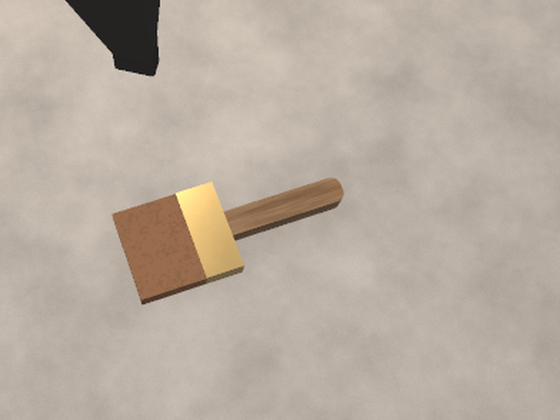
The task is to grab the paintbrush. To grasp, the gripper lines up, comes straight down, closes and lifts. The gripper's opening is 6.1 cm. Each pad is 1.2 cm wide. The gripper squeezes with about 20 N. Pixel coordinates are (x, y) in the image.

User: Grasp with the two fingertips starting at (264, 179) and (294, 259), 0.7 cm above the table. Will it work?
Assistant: Yes.
